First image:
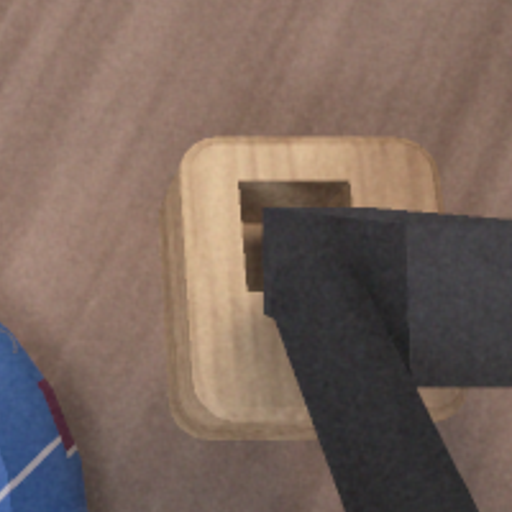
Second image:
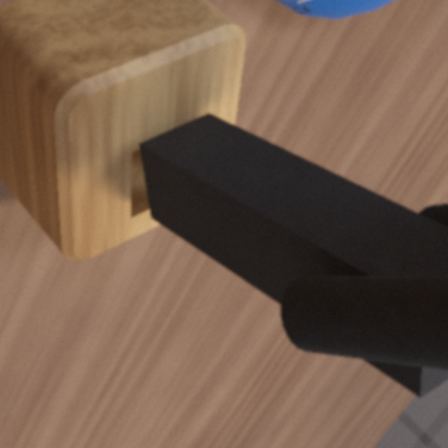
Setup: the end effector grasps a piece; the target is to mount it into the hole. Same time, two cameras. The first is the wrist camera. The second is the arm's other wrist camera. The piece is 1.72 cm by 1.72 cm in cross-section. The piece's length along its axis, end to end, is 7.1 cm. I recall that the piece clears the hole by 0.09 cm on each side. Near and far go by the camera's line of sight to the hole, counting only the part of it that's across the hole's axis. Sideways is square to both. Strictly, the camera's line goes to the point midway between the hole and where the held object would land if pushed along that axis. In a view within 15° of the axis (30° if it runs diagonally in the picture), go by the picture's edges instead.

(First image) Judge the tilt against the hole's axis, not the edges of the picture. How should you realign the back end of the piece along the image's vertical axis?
Tilt it up

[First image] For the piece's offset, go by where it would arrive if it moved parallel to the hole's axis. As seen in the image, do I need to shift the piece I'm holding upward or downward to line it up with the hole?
upward

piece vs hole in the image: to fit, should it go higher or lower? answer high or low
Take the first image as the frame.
high

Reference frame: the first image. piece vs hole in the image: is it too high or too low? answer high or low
low

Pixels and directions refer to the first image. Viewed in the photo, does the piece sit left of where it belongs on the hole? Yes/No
No

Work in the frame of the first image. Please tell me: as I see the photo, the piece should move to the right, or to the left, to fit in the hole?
To the left

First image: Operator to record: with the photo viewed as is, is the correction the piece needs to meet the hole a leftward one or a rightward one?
Leftward
